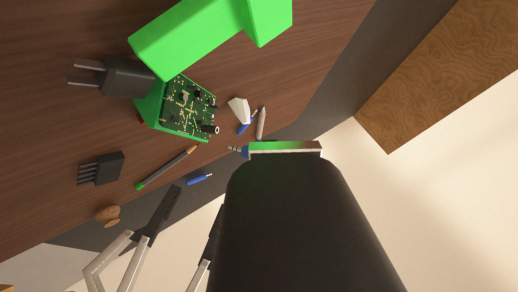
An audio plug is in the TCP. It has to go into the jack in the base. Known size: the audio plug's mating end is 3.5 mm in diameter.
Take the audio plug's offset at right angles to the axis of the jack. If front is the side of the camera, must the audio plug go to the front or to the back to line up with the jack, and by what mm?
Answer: To the back, 23.2 mm.

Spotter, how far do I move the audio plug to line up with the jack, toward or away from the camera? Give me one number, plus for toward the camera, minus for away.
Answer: -23.2 mm

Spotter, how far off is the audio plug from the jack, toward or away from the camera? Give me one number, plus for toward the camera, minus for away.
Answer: +23.2 mm

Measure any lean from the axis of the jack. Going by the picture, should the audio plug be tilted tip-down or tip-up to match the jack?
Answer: tip-down

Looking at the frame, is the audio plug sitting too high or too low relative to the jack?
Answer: Too low
